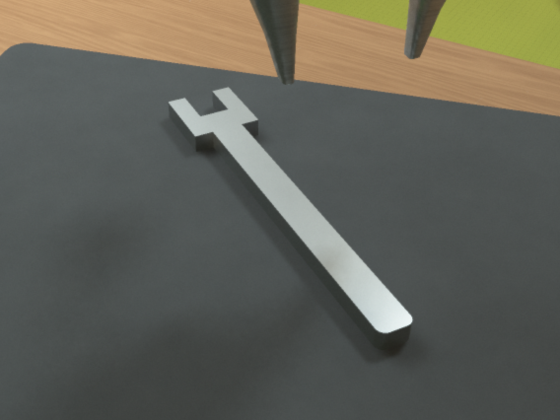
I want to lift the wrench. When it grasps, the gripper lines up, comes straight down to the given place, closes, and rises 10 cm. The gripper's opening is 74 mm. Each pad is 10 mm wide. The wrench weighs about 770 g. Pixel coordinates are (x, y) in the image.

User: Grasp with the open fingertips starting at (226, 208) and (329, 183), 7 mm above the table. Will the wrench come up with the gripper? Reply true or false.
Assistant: true
